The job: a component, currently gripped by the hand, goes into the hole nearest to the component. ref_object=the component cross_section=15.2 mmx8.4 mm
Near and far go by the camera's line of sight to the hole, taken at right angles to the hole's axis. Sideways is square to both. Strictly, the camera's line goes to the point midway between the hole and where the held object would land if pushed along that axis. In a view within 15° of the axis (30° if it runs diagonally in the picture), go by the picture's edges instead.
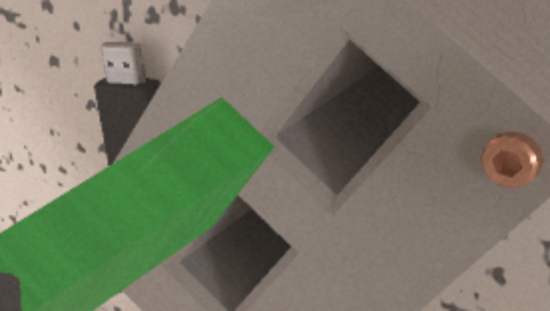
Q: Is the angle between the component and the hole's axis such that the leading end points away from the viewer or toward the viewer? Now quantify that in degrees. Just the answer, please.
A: Away, 1°
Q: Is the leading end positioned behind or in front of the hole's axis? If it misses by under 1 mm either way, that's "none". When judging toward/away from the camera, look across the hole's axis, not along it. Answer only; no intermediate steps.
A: Behind
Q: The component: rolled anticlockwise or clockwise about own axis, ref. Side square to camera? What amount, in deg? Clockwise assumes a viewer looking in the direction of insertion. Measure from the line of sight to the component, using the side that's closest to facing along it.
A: Anticlockwise, 16°
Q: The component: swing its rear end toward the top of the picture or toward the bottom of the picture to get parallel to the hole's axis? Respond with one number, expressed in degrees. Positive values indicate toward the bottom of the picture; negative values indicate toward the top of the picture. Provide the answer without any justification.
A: 0
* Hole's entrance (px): (336, 125)
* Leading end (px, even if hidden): (221, 161)
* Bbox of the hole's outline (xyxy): [267, 43, 413, 200]
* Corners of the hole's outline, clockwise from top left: (342, 43), (413, 107), (330, 200), (267, 141)
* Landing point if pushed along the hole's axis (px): (286, 118)
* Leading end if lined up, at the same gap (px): (271, 170)
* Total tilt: 1°
